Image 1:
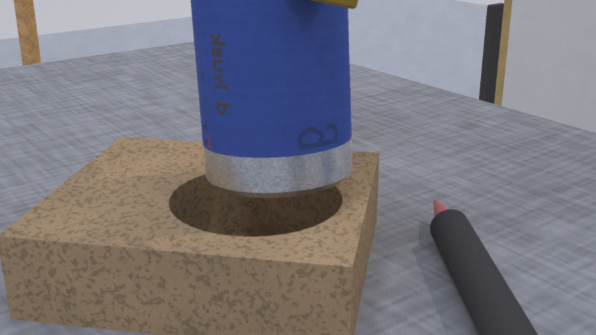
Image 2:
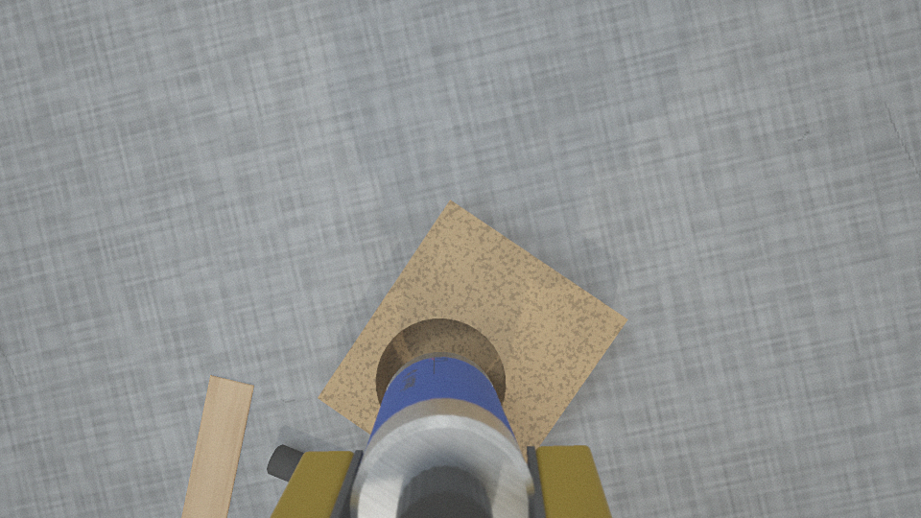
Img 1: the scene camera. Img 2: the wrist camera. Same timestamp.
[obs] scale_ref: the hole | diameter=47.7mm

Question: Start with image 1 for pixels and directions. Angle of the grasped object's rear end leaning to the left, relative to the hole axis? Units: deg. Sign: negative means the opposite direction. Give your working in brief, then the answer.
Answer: Leading end at (279, 177)
30 mm back along its center line: (273, 69)
If it were straight, that would be at (278, 71)
The difference has a component of 4.9 px to the left
At about 3.78 px/mm, that's 4.9 / 3.78 = 1.3 mm
Its rear end leans asin(1.3 / 30) = 2° that way, so its leading end points to the right
Answer: 2
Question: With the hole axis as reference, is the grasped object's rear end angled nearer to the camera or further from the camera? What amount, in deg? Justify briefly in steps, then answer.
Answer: If it were straight, the grasped object would be seen about 68° from end-on
It's seen about 73° from end-on
Its rear end leans 73 - 68 = 5° further from the camera, so its leading end points nearer to the camera
Answer: further, 5°
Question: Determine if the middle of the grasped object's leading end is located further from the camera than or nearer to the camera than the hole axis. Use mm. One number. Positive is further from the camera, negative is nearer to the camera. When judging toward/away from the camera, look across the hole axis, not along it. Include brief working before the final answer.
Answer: Image 1: leading end at (279, 177), hole at (256, 197)
Image 2: leading end at (440, 407), hole at (440, 383)
Let g be the gap along the axis, d the offset away from image 1's camera, and s the offset to the right in image 1
s ≈ 6.6 mm
In image 1 it looks 5.6 mm out along the axis: 0.92 g + 0.4 d - 0.01 s = 5.6
In image 2 it looks 2.8 mm across the axis (right is positive): 1.0 d - 0.03 s = 2.8
Solving: g = 4.9 mm, d = 3.0 mm
Answer: 3.0
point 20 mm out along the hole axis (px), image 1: (254, 128)
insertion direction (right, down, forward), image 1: [0.00, 0.93, 0.36]
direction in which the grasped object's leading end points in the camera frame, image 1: [0.05, 0.96, 0.28]
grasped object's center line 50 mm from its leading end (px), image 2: (442, 465)
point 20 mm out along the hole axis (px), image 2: (434, 399)
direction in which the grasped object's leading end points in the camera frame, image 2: [-0.05, -0.02, 1.00]
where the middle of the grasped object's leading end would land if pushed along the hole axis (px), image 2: (441, 403)
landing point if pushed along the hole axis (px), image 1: (279, 193)
